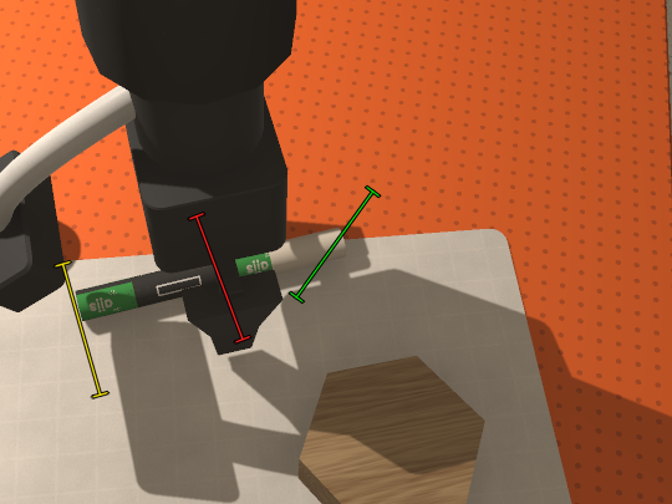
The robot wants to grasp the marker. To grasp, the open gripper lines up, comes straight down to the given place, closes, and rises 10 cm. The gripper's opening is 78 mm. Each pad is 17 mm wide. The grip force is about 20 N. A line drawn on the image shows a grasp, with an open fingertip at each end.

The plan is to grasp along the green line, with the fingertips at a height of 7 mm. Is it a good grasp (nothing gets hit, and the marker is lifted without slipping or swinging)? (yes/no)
no
